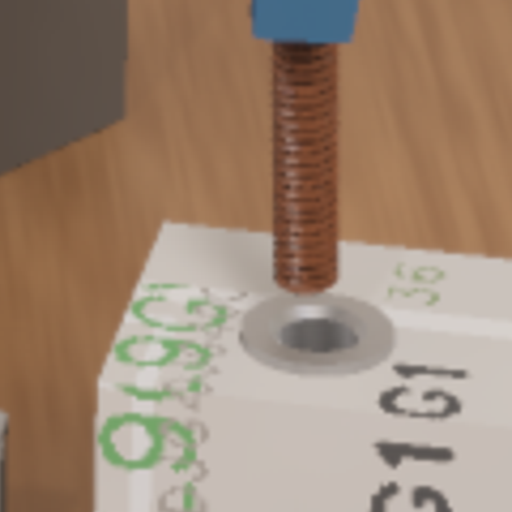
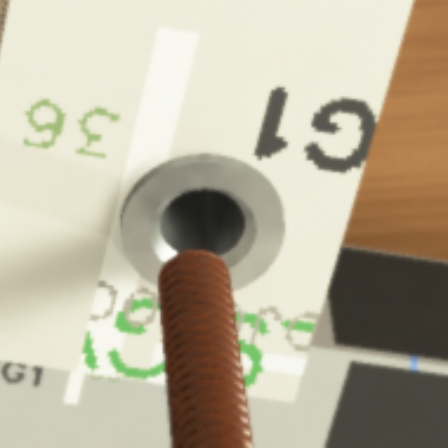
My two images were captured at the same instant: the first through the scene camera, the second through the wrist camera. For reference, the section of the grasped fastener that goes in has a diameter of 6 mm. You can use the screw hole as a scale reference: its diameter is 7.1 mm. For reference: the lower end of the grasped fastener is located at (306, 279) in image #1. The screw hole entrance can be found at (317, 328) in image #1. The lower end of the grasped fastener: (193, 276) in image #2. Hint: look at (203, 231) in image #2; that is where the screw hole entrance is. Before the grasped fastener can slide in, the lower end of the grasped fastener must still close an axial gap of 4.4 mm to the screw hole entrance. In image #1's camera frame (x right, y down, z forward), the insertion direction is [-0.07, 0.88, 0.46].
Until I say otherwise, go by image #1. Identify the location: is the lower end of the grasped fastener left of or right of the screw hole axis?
Left

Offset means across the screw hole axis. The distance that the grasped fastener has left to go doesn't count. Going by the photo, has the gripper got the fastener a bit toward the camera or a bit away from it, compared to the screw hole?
A bit away from the camera, 0.8 mm.

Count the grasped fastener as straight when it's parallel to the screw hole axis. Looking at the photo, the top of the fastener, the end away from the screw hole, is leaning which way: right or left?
left

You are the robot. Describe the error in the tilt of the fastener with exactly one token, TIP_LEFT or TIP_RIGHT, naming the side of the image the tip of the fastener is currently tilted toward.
TIP_RIGHT

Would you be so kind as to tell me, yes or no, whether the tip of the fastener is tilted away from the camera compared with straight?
Yes
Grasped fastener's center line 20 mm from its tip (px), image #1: (305, 77)
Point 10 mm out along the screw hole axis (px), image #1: (322, 226)
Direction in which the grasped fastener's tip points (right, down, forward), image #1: [-0.03, 0.86, 0.51]
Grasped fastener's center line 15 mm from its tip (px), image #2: (208, 414)
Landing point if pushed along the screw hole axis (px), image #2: (192, 242)
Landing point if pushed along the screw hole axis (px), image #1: (304, 323)

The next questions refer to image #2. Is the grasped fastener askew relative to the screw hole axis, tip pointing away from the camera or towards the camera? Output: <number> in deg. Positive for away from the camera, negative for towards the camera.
-3

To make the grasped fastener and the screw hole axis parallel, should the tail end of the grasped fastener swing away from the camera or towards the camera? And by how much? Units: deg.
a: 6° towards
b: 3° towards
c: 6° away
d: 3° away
b
